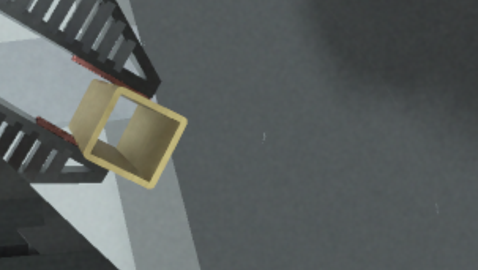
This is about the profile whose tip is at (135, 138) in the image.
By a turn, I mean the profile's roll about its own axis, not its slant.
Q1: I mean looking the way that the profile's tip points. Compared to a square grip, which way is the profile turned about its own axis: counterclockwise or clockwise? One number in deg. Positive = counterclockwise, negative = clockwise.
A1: -3
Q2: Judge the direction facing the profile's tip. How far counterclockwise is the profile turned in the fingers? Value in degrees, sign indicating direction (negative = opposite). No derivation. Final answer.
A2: 3
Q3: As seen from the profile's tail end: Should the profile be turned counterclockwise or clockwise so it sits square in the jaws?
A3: Counterclockwise
